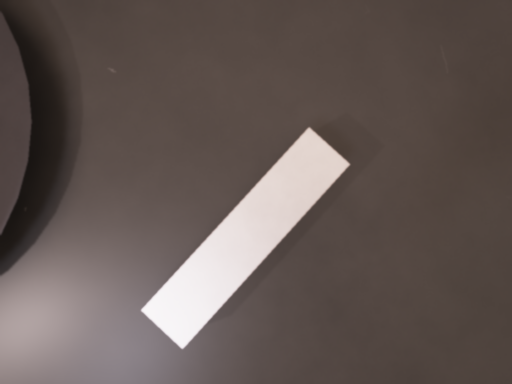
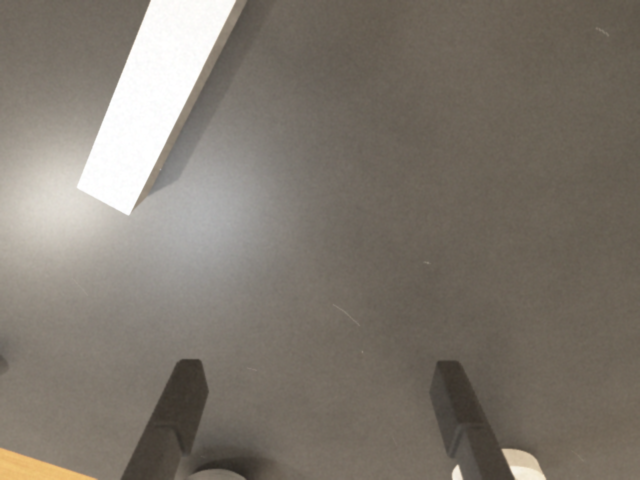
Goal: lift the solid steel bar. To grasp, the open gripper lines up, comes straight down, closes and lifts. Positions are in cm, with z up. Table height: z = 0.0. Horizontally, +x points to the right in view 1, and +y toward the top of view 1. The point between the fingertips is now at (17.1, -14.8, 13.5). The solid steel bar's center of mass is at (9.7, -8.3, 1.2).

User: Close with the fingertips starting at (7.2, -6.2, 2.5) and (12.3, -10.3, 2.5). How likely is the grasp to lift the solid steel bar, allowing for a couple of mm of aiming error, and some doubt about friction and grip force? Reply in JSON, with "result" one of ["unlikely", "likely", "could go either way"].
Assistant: {"result": "could go either way"}
